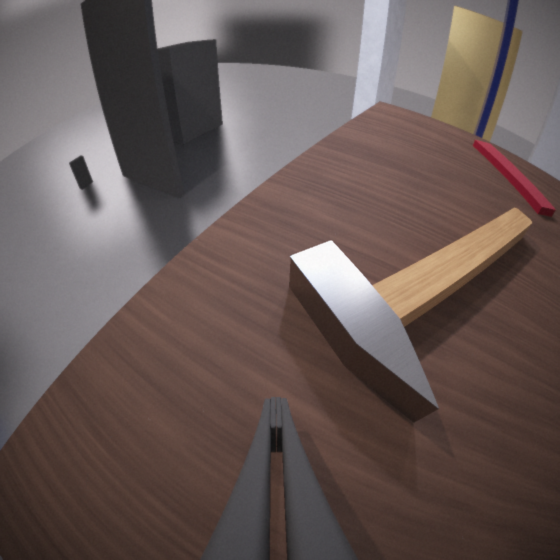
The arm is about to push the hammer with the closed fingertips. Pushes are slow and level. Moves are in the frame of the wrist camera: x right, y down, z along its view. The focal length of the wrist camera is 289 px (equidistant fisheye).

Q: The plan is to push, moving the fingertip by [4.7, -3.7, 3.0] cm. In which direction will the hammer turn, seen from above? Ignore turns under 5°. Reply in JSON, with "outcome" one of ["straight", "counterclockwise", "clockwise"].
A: {"outcome": "straight"}
